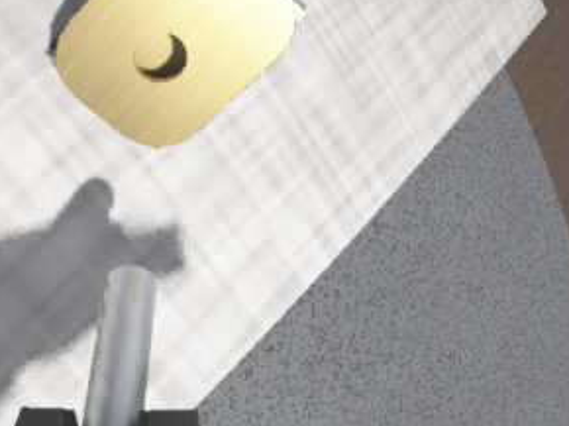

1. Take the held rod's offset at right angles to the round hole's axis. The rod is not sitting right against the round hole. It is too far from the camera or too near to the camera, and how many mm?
Too far from the camera, by 41.7 mm.
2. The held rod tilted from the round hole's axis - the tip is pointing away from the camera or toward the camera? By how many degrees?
11° toward
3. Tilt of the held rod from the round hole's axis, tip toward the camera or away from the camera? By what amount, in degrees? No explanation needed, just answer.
11° toward
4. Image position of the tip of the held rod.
(132, 280)
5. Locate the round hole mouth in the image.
(160, 57)
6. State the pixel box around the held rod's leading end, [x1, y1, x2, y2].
[111, 265, 153, 293]
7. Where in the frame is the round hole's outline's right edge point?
(187, 61)
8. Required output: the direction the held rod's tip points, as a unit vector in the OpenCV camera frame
[0.05, -0.75, 0.66]
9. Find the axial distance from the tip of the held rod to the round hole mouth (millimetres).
46.4
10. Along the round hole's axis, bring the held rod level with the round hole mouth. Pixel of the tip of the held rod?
(144, 189)
